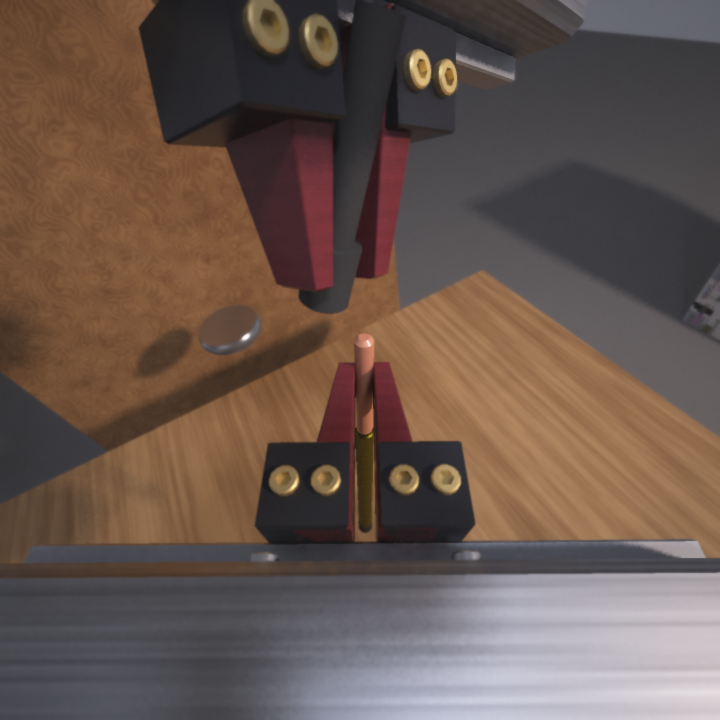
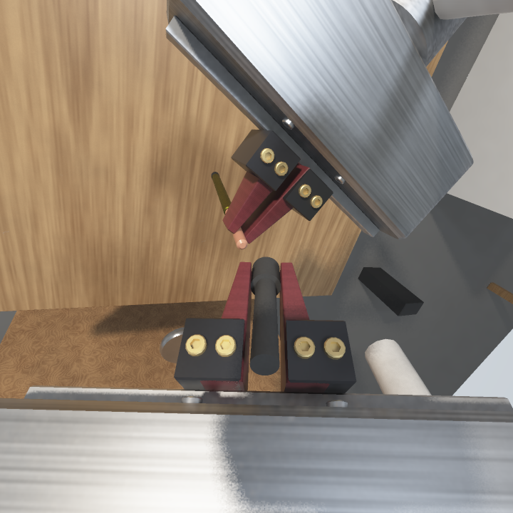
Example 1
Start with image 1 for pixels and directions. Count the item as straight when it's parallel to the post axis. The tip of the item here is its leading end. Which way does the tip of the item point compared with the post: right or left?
Left
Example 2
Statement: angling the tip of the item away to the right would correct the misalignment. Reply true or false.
true
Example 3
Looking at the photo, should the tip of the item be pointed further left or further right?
It should be pointed further right.
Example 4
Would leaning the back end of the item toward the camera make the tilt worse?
No
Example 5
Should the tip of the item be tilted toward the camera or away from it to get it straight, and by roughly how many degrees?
Away from the camera, 6°
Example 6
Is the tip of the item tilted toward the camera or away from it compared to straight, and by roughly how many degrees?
Toward the camera, 6°
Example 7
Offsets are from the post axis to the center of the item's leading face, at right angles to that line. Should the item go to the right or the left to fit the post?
It should go to the right.
